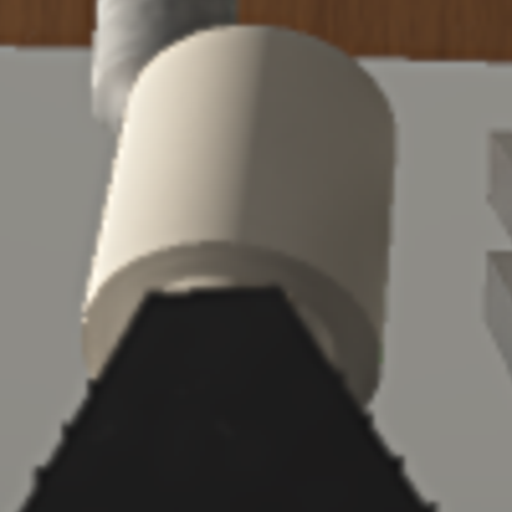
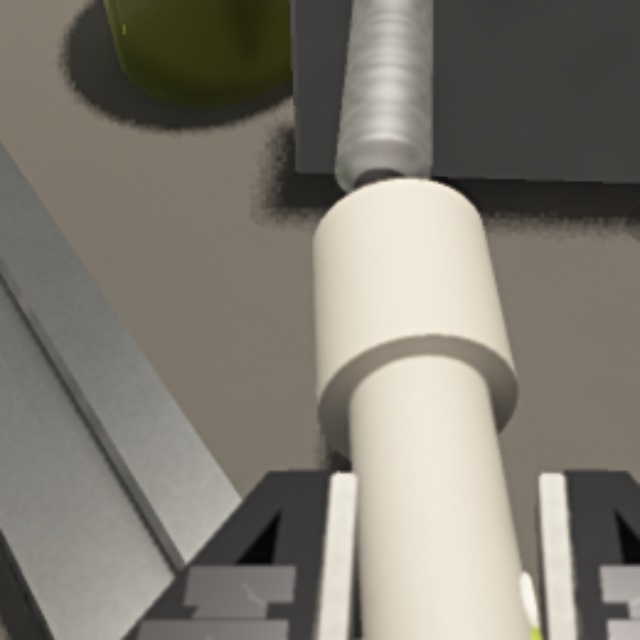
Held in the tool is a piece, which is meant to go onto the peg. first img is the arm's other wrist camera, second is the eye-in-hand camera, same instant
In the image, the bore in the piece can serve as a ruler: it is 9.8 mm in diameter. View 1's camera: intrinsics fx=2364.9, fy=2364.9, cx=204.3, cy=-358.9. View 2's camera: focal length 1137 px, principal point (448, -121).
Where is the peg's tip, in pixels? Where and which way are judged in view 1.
(163, 126)
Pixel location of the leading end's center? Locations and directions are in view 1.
(261, 128)
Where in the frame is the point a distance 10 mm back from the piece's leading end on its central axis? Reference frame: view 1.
(245, 245)
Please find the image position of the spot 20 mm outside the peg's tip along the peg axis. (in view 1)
(151, 404)
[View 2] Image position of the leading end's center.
(398, 242)
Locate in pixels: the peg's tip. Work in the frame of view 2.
(382, 187)
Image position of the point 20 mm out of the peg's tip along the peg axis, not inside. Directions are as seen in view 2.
(370, 379)
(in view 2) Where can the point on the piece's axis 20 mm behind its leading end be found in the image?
(421, 424)
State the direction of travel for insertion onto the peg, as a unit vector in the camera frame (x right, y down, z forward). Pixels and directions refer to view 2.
[0.00, -0.54, 0.84]
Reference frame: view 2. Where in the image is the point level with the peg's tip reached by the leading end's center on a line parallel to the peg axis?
(399, 231)
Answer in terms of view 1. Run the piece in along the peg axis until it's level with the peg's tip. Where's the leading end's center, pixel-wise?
(261, 110)
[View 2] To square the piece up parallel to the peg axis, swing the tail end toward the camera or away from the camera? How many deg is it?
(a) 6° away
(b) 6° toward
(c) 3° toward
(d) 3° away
a
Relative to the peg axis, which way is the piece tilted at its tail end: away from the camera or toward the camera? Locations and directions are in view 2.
toward
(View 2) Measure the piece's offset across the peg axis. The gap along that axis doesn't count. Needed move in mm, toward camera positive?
6 mm
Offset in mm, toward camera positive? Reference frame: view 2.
-6 mm
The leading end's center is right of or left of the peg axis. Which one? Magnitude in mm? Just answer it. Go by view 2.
right, 2 mm
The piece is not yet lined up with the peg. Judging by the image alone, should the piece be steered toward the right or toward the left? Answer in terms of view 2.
Toward the left
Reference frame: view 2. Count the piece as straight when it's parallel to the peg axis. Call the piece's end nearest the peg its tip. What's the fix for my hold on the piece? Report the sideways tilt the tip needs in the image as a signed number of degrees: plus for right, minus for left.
7°
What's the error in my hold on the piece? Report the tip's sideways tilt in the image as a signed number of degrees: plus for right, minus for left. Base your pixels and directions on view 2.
-7°
